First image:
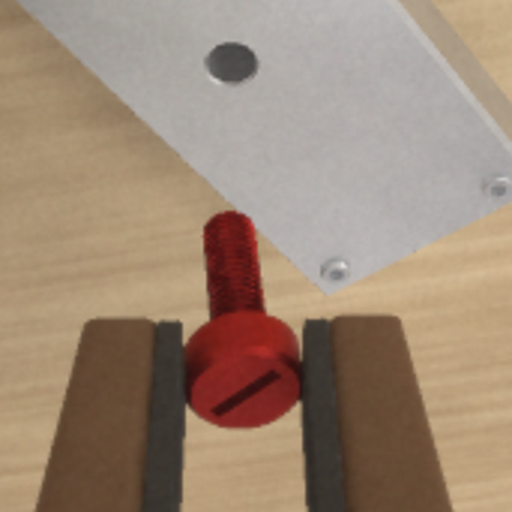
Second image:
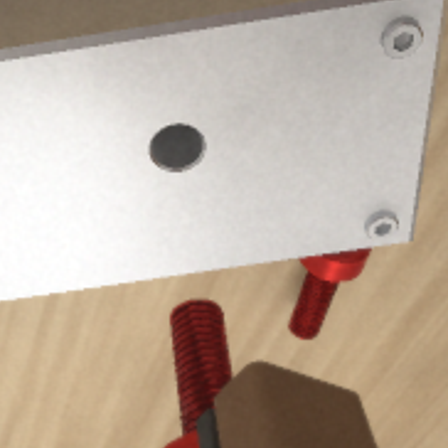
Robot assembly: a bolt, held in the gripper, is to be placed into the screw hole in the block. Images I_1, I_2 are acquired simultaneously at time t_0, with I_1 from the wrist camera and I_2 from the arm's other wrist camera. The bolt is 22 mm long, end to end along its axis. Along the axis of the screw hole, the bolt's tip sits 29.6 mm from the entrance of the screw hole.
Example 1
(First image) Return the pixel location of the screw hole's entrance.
(231, 65)
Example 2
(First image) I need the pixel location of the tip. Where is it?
(228, 229)
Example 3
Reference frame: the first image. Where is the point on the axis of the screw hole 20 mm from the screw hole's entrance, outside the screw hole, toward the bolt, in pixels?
(230, 166)
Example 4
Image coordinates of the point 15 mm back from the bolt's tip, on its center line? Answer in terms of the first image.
(239, 333)
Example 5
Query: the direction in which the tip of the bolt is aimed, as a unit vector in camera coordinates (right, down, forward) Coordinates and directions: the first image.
[-0.10, -0.51, 0.85]
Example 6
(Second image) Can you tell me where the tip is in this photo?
(196, 314)
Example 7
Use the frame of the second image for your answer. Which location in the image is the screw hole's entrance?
(177, 148)
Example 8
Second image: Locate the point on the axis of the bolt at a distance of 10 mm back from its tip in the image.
(206, 391)
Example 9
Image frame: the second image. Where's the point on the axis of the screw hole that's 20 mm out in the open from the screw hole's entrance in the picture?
(192, 256)
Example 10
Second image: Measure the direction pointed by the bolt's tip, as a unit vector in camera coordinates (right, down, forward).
[-0.09, -0.86, 0.51]
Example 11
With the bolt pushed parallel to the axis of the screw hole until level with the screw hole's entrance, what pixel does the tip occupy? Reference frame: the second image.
(173, 145)
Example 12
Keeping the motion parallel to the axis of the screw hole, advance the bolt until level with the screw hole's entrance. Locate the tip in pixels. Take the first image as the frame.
(230, 69)
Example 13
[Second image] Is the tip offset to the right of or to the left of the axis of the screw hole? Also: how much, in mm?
0.5 mm left
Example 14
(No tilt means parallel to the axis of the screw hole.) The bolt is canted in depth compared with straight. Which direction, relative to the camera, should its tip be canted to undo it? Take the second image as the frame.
Away from the camera
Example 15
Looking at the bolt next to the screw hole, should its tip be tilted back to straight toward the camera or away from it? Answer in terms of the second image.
Its tip should be tilted back away from the camera.
